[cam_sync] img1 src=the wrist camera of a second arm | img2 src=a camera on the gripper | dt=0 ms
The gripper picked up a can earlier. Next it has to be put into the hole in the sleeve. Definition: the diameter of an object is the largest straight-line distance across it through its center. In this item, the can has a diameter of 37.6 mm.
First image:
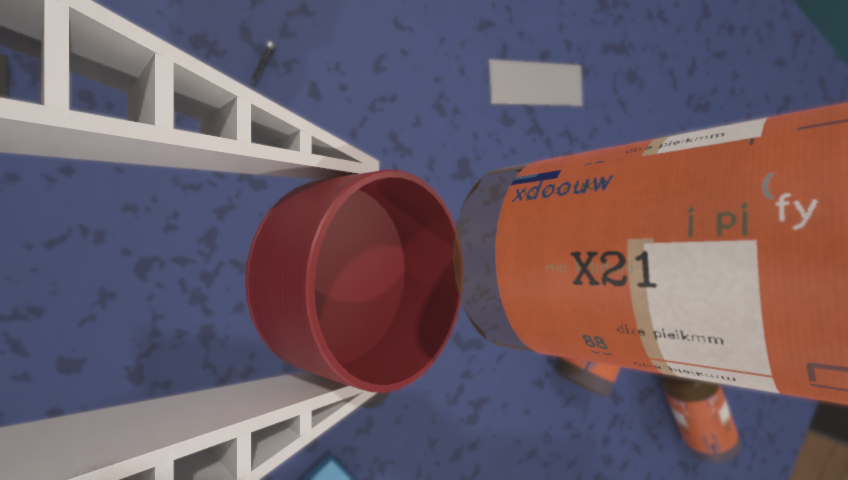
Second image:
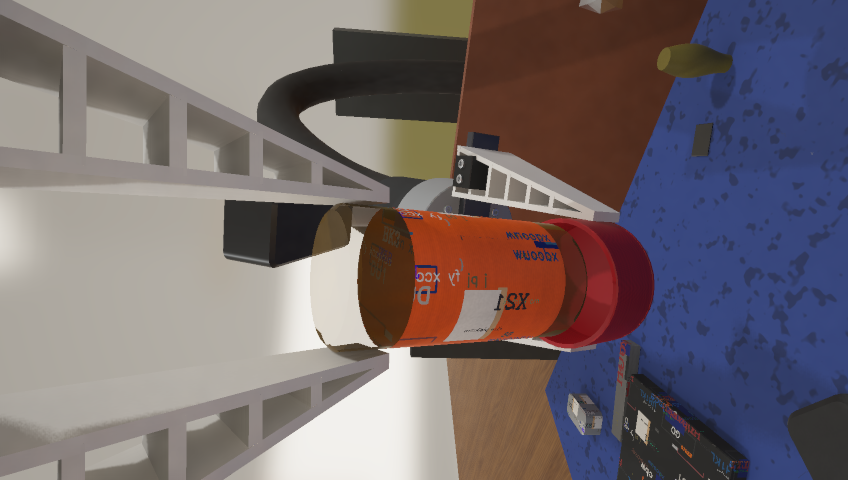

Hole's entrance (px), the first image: (400, 279)
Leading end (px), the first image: (504, 256)
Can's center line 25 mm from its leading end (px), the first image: (624, 255)
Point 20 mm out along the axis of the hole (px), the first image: (473, 285)
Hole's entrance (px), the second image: (557, 282)
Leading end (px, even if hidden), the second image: (545, 279)
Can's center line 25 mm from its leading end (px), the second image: (486, 278)
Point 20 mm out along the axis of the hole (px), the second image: (521, 285)
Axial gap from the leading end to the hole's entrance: 21 mm
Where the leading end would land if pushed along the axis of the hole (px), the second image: (583, 276)
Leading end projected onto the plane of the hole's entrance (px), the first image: (431, 254)
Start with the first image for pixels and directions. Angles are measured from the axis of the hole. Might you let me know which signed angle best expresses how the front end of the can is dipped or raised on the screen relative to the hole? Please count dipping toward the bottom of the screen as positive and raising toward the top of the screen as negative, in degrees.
+2°
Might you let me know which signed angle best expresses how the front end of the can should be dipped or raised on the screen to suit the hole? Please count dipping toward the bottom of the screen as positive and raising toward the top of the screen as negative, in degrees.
-2°
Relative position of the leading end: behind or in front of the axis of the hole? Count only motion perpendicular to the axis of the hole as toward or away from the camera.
Behind
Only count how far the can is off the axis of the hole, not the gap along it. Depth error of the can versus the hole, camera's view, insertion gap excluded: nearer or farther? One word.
farther
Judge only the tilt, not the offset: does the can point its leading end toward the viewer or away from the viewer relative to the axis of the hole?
Away
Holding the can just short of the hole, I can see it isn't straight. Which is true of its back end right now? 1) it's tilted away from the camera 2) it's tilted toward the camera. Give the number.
2
